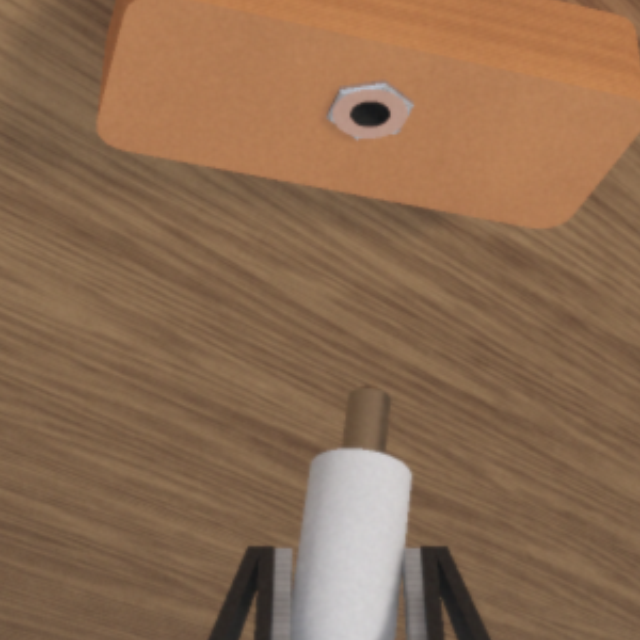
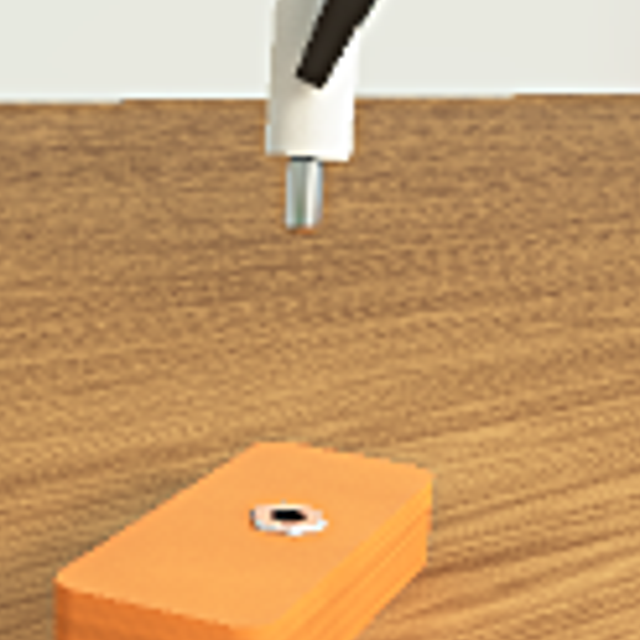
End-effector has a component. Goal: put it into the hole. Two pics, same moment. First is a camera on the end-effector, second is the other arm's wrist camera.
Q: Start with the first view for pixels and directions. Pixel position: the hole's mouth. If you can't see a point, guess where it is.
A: (370, 114)
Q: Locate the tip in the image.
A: (370, 392)
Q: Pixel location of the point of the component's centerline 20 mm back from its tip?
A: (352, 540)
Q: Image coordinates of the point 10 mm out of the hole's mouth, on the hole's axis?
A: (371, 169)
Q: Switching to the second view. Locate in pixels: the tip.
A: (301, 231)
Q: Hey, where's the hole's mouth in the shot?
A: (288, 516)
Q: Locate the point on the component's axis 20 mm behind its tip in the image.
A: (311, 92)
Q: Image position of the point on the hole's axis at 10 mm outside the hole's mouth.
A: (292, 455)
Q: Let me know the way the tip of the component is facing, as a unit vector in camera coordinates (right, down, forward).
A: [-0.09, 0.97, 0.21]
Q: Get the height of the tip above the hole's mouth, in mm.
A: 45
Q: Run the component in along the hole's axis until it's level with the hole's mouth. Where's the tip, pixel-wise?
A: (283, 514)
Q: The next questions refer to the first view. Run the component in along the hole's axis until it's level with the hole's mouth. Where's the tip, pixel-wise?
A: (365, 117)
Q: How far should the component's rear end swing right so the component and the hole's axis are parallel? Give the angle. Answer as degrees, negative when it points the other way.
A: 7
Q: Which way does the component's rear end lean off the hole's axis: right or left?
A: left
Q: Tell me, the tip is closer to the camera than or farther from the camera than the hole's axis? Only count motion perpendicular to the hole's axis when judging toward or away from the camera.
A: farther
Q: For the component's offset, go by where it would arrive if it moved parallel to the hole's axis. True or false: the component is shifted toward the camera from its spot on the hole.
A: False
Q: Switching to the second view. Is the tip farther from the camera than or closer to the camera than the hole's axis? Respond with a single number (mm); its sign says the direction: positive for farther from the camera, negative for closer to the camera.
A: 1
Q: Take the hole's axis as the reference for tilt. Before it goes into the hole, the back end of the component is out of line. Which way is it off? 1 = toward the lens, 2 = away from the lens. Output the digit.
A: 2
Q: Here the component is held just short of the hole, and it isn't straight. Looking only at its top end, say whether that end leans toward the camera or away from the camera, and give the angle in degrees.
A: Away from the camera, 7°
